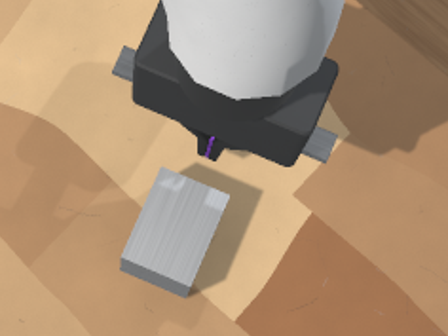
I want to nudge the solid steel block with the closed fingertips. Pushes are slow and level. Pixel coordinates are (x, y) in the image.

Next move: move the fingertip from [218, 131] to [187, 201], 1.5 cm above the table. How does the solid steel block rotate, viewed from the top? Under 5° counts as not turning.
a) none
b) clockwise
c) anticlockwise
a
